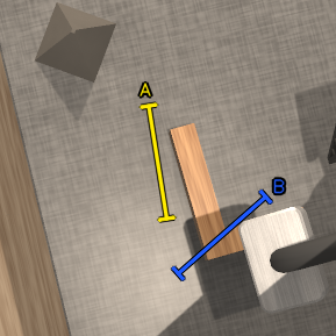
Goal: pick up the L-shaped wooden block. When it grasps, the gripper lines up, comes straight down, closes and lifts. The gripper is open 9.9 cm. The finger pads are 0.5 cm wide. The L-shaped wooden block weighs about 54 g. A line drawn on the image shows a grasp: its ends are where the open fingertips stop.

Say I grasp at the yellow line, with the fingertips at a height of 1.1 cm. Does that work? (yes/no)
no
